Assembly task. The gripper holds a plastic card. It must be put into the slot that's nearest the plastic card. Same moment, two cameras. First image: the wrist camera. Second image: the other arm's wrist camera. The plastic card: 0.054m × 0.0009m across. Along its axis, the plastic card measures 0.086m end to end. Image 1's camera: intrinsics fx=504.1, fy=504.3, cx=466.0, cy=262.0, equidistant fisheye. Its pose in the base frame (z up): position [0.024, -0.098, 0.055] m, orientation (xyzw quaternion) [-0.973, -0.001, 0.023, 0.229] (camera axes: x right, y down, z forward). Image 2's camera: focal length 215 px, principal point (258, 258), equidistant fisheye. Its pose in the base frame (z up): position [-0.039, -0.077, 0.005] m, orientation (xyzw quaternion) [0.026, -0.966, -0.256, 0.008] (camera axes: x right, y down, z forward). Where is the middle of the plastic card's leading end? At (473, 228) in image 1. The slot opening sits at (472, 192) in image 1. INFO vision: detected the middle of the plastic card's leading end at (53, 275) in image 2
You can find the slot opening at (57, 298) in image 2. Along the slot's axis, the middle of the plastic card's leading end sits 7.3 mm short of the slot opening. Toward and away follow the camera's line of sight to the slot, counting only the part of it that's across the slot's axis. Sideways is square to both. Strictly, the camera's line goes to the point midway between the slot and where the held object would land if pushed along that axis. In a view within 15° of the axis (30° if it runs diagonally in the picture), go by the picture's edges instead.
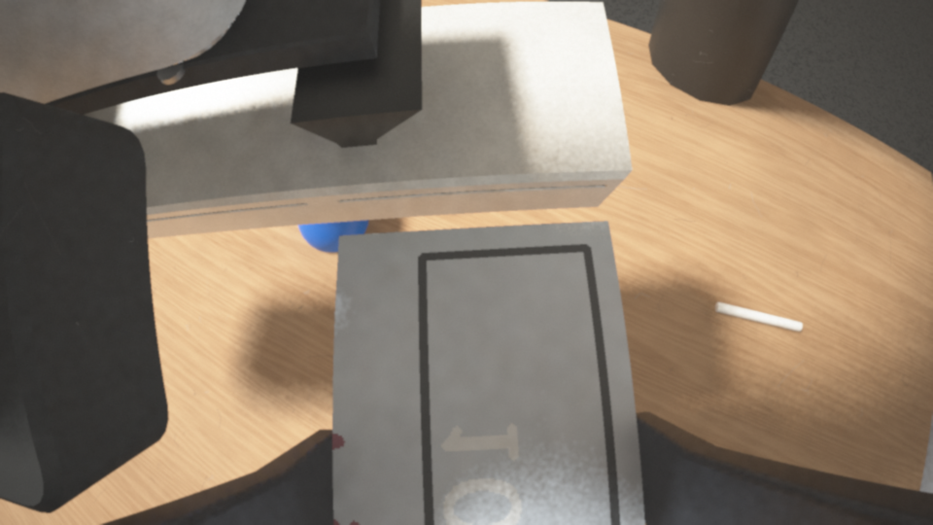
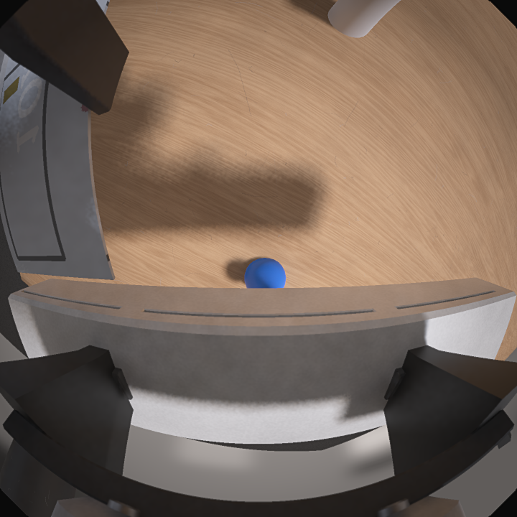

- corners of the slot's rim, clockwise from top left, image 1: (342, 200), (601, 185), (600, 187), (344, 201)
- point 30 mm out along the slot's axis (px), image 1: (480, 344)
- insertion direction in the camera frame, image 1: [-0.05, -0.99, 0.13]
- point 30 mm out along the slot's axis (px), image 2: (47, 199)
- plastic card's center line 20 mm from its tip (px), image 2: (34, 210)
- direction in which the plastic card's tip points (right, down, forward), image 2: [0.00, 0.90, 0.43]
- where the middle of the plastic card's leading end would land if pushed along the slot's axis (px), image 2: (57, 298)
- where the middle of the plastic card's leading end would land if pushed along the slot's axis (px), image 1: (471, 192)

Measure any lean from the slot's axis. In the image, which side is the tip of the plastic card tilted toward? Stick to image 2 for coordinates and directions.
Right

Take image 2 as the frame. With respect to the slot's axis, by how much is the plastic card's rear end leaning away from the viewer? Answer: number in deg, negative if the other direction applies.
-9

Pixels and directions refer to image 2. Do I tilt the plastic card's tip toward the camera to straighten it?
Yes.
